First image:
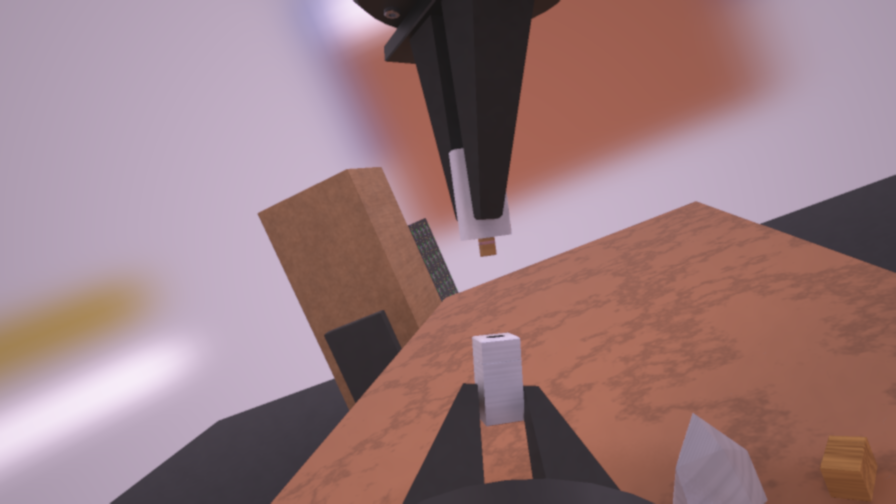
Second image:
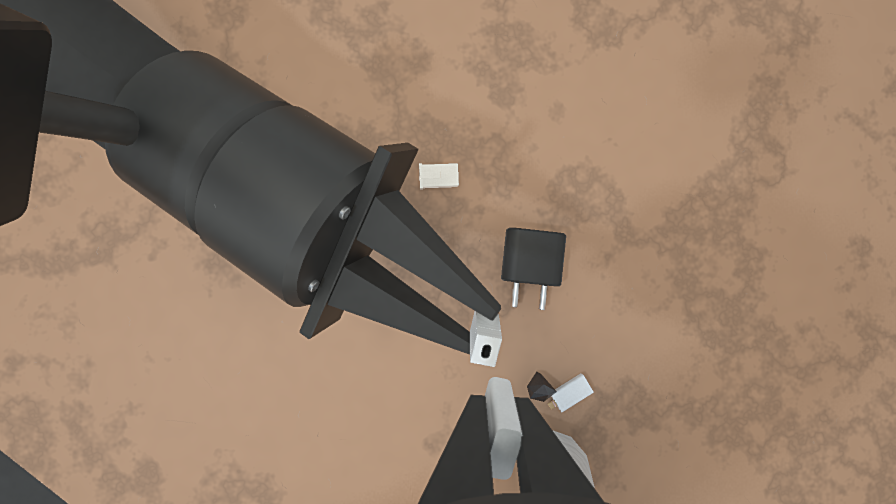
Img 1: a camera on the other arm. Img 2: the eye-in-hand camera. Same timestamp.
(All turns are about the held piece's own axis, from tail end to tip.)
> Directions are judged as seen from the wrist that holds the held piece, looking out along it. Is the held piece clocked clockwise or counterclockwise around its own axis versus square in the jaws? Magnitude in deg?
10.2° clockwise

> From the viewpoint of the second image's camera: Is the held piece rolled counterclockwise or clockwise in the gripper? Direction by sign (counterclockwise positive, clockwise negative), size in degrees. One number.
-10.2

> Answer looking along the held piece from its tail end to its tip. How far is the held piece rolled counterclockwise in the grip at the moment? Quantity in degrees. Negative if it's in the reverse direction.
-10.2
